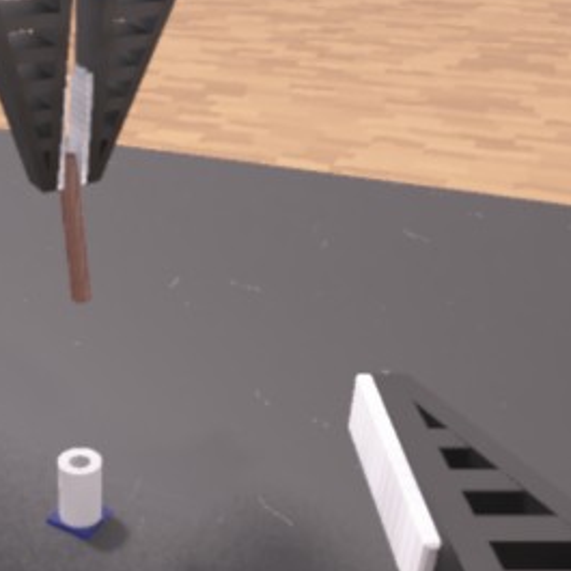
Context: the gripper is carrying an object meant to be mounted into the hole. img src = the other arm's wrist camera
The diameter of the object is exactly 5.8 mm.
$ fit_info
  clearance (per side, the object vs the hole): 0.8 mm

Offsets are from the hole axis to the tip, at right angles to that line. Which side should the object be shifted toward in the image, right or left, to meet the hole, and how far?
Left, 2 mm
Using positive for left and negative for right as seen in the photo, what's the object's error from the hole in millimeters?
-2 mm
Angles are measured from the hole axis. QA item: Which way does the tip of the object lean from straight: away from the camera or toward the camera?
The tip leans 9° toward the camera.
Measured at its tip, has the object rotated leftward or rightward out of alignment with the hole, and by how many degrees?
Rightward, 5°
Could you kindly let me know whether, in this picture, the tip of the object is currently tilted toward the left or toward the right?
The tip is tilted toward the right.
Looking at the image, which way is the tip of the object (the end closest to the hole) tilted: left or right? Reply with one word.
right
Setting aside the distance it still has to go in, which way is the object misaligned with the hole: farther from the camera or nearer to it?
Farther
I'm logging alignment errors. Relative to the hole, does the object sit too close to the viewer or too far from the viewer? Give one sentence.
It sits too far from the viewer.
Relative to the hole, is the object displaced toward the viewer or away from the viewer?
Away from the viewer
